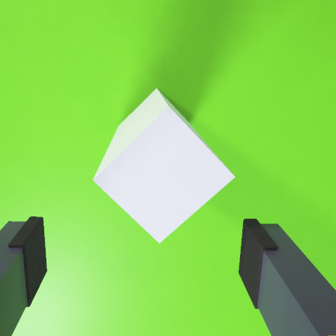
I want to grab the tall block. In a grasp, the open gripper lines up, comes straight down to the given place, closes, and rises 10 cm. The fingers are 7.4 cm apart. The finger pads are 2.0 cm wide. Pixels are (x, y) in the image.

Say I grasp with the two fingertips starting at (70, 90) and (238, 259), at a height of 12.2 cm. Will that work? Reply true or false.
false
